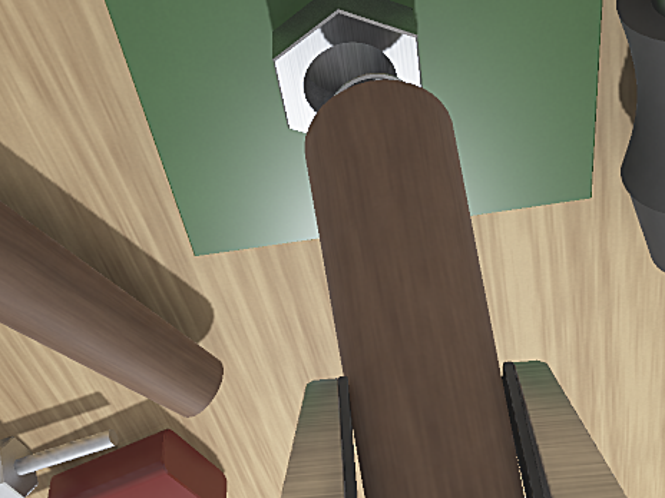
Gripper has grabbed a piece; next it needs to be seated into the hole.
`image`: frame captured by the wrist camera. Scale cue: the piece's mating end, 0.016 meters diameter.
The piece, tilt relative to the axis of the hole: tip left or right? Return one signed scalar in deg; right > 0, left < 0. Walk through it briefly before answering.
Tip at [372, 110]
50 mm back along its center line: [411, 318]
If it were straight, that would be at [399, 319]
The difference has a component of 11.8 px right
At about 7.31 px/mm, that's 11.8 / 7.31 = 1.6 mm
Its rear end leans asin(1.6 / 50) = 2° that way, so its tip points left
Answer: -2
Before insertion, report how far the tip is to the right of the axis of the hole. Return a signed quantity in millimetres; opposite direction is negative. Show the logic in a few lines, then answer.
Tip at [372, 110], hole at [350, 84]
Gap along the axis ≈ 10.0 mm
Pushed straight in, it lands at [368, 78]
Its miss has a component of 19.1 px right
Scale that way ≈ 5.56 px/mm
Offset = 19.1 / 5.56 = 3.4 mm
Answer: +3.4
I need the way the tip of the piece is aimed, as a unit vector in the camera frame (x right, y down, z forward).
[-0.06, -0.73, 0.68]
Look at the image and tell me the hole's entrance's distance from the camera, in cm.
18.0 cm
